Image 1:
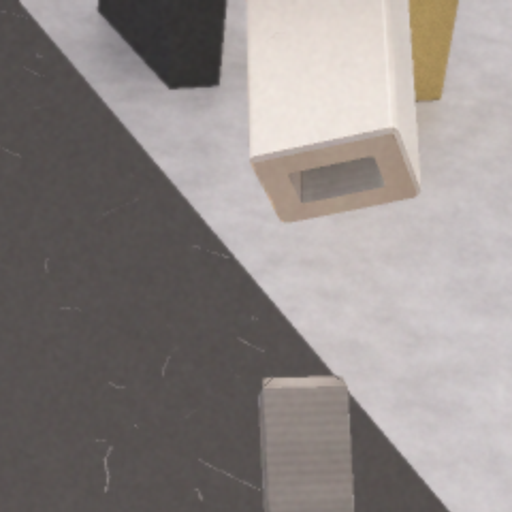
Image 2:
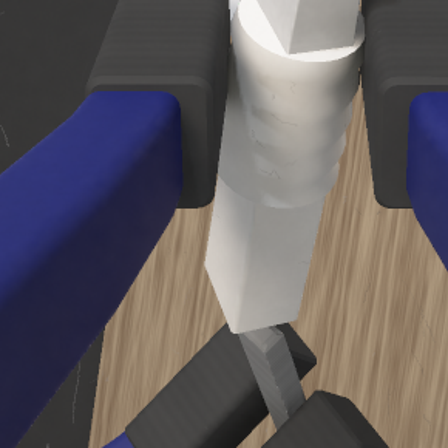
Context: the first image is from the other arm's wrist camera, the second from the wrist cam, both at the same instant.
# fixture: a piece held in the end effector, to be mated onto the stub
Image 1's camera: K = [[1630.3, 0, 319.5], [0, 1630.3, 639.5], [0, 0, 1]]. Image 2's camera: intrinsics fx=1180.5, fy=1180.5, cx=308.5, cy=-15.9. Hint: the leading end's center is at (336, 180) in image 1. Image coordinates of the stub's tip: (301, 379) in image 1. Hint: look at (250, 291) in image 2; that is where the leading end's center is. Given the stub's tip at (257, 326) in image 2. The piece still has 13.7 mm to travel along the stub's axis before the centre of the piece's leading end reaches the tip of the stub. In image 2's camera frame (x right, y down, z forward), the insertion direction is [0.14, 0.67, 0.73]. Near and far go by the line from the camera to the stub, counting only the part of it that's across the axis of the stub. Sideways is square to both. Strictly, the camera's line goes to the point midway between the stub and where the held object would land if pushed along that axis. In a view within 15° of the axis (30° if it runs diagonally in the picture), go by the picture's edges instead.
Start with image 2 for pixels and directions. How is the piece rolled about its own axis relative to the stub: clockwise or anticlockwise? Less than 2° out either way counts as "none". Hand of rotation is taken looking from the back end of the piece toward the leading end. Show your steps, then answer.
Across its leading end, its midline runs from (217, 298) to (282, 285)
Matched to the stub, that would run from (223, 308) to (275, 275)
So it's rolled about 22° clockwise
Final answer: clockwise
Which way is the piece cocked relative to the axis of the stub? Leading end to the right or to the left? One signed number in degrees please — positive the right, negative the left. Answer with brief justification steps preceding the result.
Leading end at (250, 291)
30 mm back along its center line: (287, 95)
If it were straight, that would be at (194, 140)
The difference has a component of 104.8 px to the right
At about 10.29 px/mm, that's 104.8 / 10.29 = 10.2 mm
Its back end leans asin(10.2 / 30) = 20° that way, so its leading end points to the left
Final answer: -20
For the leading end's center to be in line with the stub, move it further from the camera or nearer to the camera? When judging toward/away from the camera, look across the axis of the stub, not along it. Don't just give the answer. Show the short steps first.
Image 2: leading end at (250, 291), stub at (257, 326)
Image 1: leading end at (336, 180), stub at (301, 379)
Let g be the gap along the axis, d the offset away from image 2's camera, and s the offset to the right in image 2
s ≈ 0.6 mm
In image 2 it looks 3.8 mm out along the axis: 0.48 g + 0.88 d = 3.8
In image 1 it looks 13.6 mm out along the axis: 0.98 g - 0.05 d - 0.17 s = 13.6
Solving: g = 13.8 mm, d = -3.2 mm
Final answer: further
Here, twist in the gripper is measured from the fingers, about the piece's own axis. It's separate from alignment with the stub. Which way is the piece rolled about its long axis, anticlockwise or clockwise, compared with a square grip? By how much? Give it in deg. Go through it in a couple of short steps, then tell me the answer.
Across its leading end, its midline runs from (217, 298) to (282, 285)
Square in the fingers, that would run from (215, 288) to (284, 295)
So it's rolled about 21° anticlockwise
Final answer: 21° anticlockwise
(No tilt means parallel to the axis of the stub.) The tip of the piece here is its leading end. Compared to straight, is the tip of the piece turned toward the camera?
Yes
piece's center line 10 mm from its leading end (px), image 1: (331, 65)
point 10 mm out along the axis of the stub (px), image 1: (294, 237)
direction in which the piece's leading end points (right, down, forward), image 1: [0.03, 0.93, -0.37]
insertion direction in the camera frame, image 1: [0.05, 1.00, -0.02]
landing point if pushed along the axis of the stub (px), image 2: (269, 346)
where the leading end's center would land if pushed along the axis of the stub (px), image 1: (347, 376)
